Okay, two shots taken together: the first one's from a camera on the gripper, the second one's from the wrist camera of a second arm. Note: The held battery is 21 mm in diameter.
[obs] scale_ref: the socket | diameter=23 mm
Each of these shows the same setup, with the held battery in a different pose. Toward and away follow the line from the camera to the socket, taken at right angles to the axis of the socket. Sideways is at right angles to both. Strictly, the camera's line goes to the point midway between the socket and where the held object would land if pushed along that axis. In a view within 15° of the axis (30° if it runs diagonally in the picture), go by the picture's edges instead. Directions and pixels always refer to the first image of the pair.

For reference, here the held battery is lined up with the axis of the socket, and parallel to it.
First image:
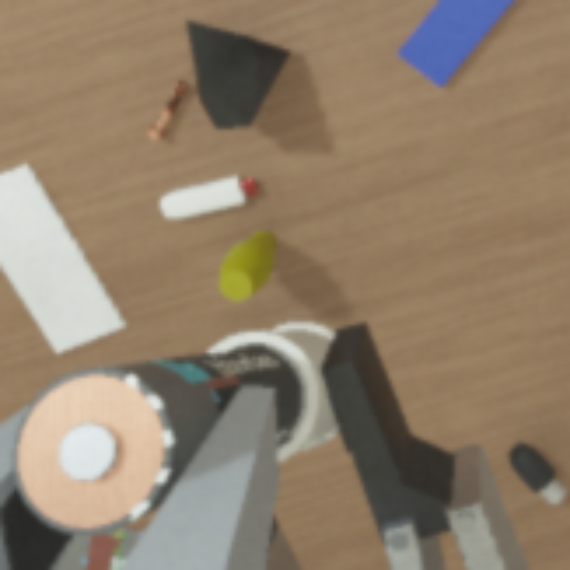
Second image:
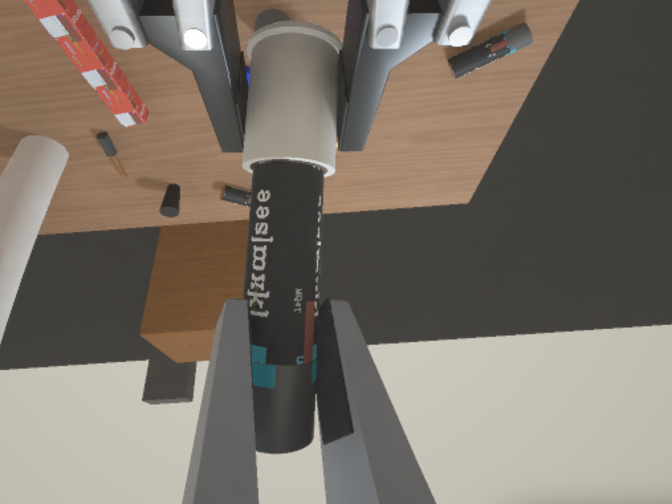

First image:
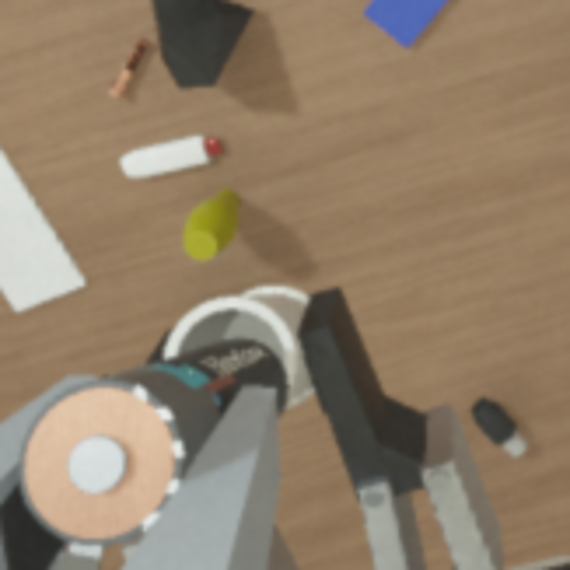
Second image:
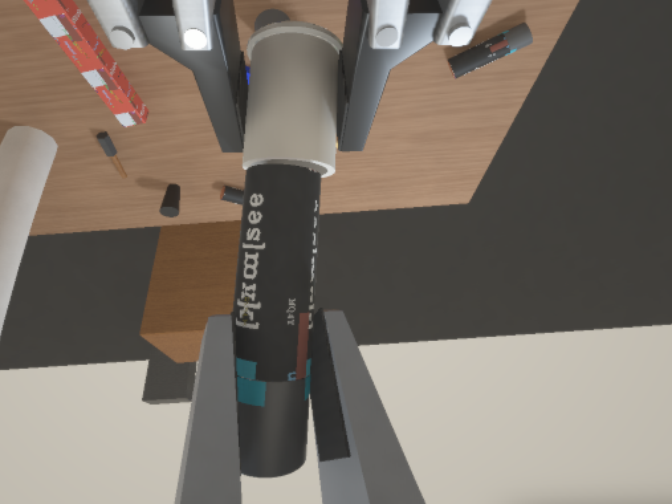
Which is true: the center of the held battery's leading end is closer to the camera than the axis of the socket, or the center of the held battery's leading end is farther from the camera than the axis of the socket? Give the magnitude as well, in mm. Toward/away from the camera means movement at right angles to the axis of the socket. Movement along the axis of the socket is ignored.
0.3 mm closer

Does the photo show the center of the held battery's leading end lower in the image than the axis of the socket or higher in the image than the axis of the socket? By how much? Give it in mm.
5.5 mm lower

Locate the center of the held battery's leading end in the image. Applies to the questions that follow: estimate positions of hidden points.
(238, 389)

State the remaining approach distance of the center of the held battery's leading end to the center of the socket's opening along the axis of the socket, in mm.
2.2 mm

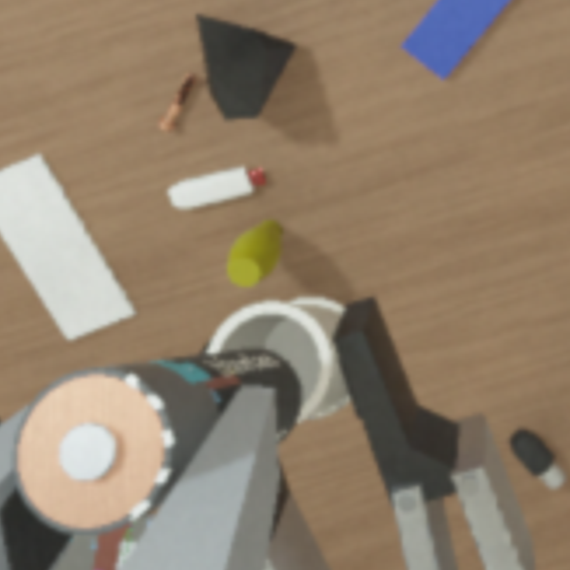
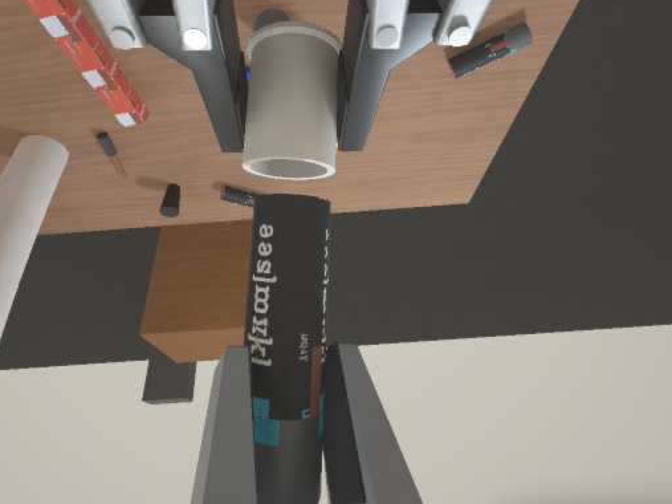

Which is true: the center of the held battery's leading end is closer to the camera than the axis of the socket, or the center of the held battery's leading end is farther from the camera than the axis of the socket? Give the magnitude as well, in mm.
1.7 mm farther

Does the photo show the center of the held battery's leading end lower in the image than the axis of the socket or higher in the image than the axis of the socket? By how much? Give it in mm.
5.8 mm lower

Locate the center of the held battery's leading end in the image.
(252, 399)

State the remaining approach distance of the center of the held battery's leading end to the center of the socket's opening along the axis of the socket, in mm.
9.8 mm

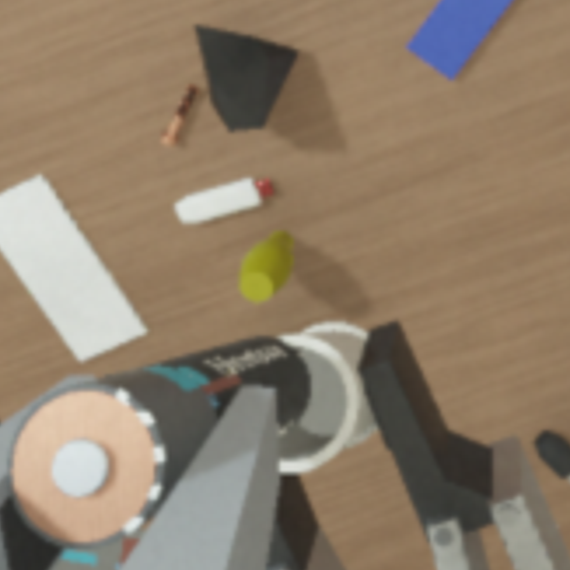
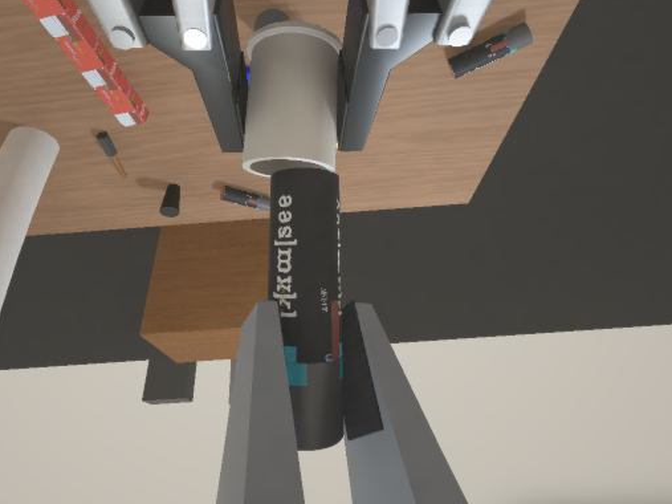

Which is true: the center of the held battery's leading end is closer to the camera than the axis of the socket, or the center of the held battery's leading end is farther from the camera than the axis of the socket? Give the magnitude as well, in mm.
4.7 mm farther

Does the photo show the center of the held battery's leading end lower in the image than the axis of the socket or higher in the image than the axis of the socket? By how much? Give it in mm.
5.1 mm higher

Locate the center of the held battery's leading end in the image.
(261, 387)

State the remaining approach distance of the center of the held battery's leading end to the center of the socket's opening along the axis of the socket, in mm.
0.7 mm

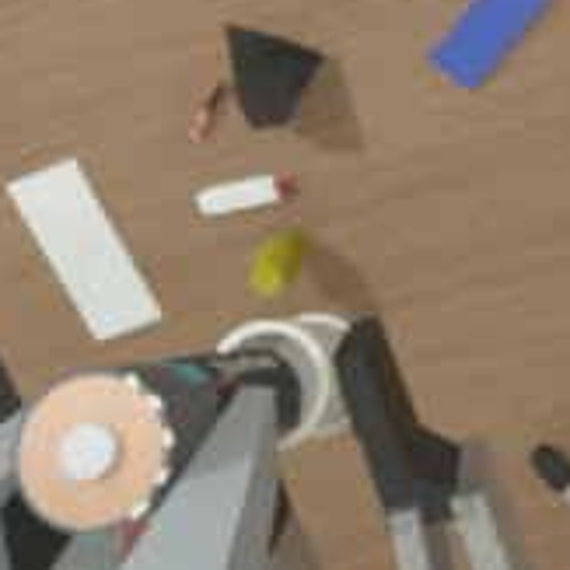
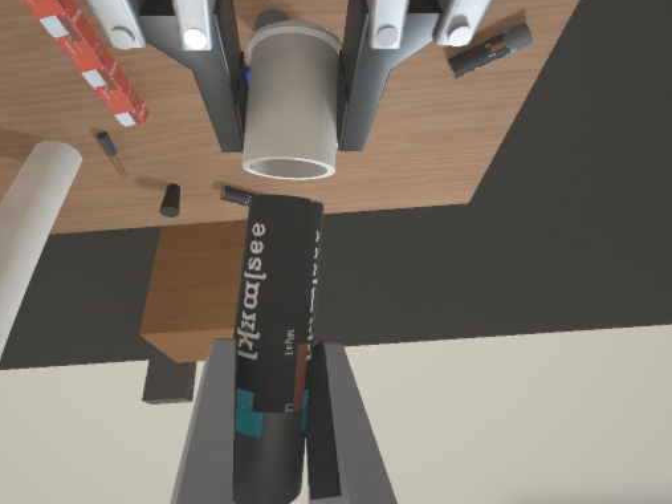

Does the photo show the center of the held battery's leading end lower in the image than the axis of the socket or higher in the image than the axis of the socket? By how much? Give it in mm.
2.3 mm lower

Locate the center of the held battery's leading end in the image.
(252, 399)

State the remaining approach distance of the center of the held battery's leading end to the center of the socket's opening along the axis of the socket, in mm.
9.7 mm

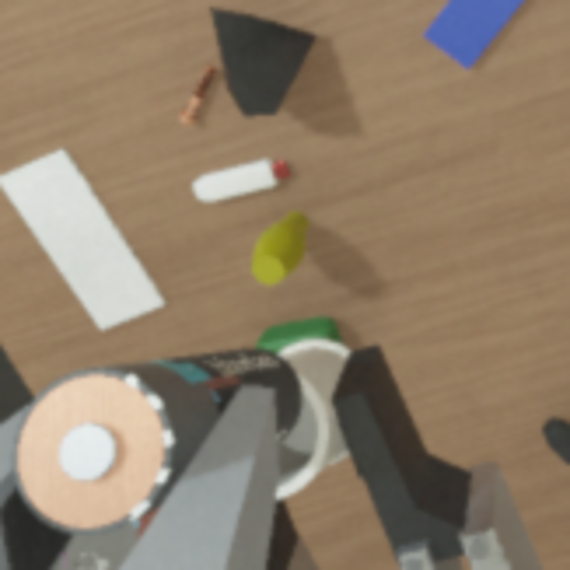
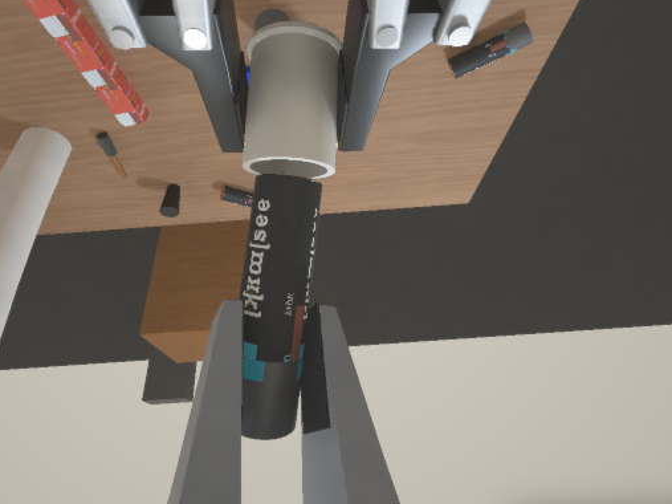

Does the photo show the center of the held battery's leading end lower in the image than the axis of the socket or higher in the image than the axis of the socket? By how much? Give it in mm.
6.9 mm higher

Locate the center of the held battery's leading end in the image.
(252, 399)

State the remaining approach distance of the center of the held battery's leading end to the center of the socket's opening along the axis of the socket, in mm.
1.7 mm
